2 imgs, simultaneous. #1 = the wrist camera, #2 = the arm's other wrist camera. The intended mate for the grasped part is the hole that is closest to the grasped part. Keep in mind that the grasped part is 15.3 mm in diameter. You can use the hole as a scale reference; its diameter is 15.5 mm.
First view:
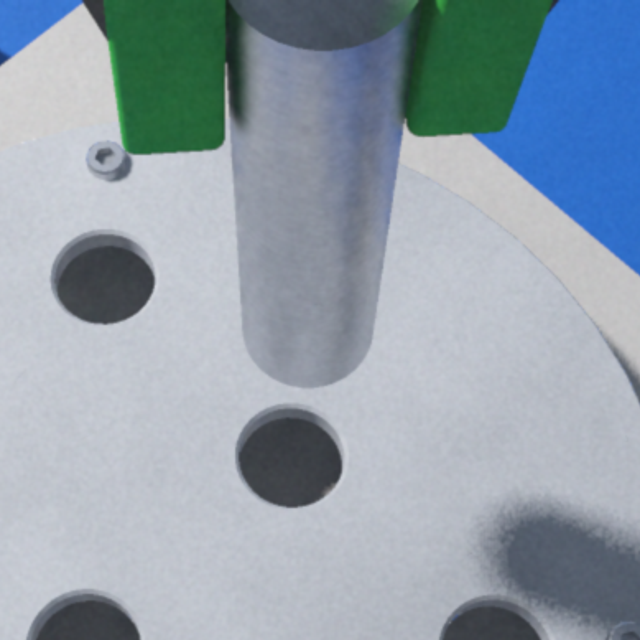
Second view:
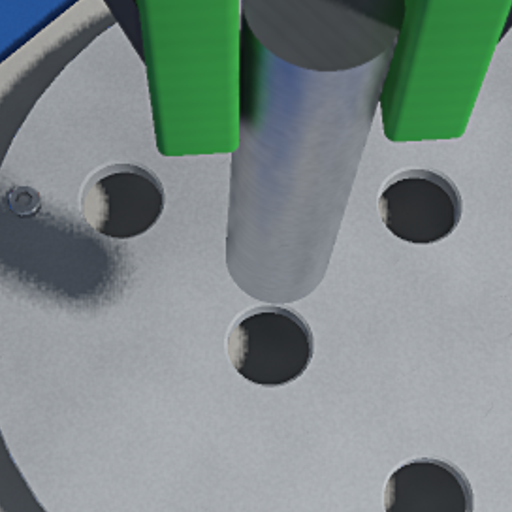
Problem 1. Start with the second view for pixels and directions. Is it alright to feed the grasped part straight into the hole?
Yes. It's lined up and straight, so slide it straight in.
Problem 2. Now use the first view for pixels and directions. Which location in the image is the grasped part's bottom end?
(307, 327)
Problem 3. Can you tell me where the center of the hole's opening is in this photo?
(291, 455)
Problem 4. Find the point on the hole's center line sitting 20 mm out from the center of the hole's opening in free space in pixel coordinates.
(298, 404)
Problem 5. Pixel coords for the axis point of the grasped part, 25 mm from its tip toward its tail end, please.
(312, 219)
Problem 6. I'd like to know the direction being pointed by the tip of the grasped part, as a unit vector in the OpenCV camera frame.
[0.02, 0.35, 0.94]
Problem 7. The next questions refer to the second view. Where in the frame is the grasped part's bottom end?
(277, 255)
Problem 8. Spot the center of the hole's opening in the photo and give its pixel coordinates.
(269, 344)
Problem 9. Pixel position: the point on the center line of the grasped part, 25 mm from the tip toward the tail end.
(290, 179)
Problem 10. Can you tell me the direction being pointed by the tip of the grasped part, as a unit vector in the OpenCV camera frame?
[-0.05, 0.26, 0.96]
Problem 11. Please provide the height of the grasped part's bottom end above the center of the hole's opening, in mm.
44
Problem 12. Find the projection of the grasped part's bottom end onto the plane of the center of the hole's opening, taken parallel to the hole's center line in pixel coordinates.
(269, 343)
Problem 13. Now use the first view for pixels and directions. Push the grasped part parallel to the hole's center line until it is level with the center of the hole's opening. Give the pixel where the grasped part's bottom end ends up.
(291, 456)
